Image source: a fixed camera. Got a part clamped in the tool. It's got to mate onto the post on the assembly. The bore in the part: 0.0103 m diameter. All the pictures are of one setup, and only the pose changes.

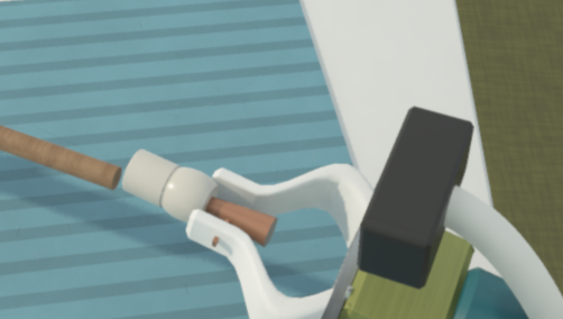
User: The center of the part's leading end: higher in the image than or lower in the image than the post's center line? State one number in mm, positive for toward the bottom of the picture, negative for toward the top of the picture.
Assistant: -5.4

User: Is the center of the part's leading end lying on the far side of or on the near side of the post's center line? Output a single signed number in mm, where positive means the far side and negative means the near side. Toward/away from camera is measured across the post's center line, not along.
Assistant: -3.7

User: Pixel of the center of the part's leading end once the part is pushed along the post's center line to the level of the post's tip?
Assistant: x=118, y=164

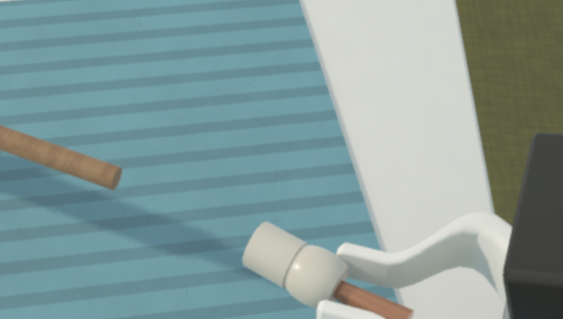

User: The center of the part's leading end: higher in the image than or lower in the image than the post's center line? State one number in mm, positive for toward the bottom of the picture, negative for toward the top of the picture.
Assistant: 5.4

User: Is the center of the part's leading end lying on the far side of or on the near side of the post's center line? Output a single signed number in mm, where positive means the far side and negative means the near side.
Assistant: -28.7

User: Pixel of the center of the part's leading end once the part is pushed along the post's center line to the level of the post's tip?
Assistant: x=90, y=184

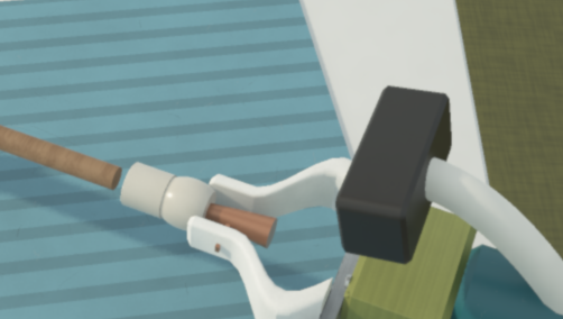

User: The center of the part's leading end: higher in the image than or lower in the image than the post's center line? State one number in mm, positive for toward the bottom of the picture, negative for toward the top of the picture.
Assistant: 0.0

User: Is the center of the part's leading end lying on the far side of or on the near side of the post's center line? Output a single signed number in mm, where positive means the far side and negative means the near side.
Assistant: 0.0

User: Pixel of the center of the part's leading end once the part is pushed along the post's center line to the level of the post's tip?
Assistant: x=116, y=178

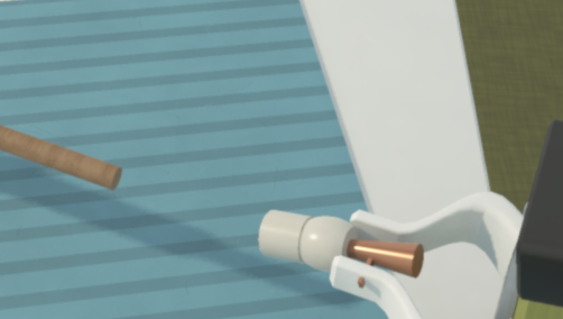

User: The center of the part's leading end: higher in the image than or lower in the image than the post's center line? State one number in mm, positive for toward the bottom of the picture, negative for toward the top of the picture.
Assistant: 0.1

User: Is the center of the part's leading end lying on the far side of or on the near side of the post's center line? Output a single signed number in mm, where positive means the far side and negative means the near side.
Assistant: 0.1

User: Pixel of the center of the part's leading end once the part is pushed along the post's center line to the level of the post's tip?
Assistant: x=116, y=178
